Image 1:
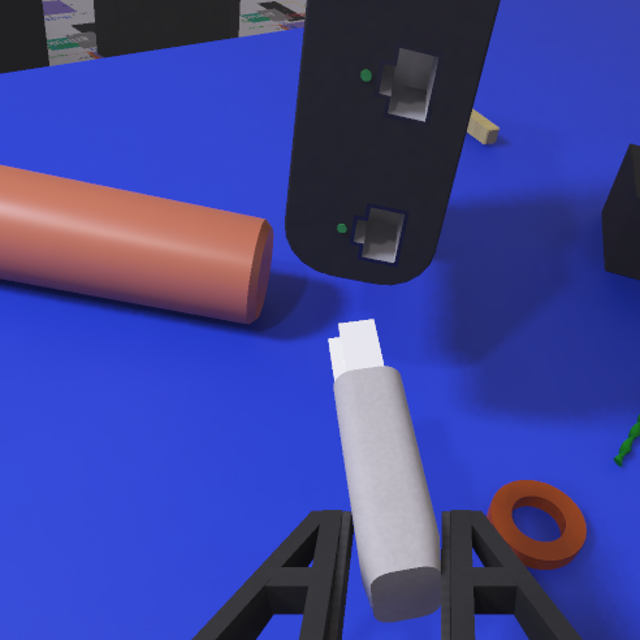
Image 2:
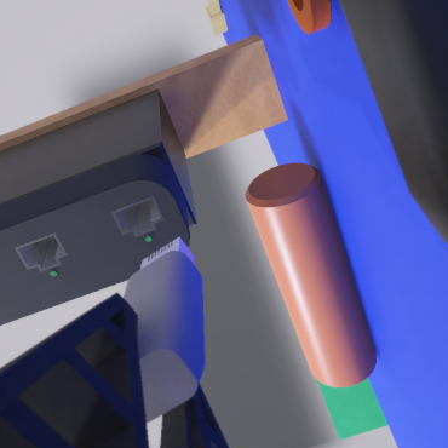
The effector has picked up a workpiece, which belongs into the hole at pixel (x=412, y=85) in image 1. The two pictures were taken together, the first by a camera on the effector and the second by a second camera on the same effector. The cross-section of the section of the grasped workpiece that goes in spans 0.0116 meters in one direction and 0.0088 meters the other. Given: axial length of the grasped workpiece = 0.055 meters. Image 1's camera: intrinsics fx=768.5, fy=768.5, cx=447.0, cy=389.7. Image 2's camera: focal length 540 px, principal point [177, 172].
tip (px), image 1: [358, 343]
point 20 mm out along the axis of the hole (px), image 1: [408, 133]
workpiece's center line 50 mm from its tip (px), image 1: [401, 566]
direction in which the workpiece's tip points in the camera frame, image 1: [-0.21, -0.69, 0.69]
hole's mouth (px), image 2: [41, 251]
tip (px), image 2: [168, 258]
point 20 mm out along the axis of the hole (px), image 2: [27, 290]
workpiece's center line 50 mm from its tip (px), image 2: [153, 369]
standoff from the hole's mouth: 26.2 mm
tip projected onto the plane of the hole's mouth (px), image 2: [165, 210]
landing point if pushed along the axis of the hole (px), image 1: [368, 267]
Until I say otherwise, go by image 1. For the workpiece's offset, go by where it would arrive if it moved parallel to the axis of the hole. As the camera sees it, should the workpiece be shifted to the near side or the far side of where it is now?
the near side
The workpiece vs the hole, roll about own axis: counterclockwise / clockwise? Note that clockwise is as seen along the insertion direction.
counterclockwise
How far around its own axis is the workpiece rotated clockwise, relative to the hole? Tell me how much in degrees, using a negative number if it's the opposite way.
-13
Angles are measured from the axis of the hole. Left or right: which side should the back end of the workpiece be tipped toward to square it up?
Left
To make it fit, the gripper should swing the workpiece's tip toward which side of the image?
Right
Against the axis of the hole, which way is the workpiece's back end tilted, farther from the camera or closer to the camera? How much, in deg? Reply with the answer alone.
farther, 1°
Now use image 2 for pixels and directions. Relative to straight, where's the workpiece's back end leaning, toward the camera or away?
It's leaning toward the camera.
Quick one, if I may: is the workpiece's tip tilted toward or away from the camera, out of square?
Away
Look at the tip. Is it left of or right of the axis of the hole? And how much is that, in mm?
right, 35.1 mm
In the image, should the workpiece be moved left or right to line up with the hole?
Left
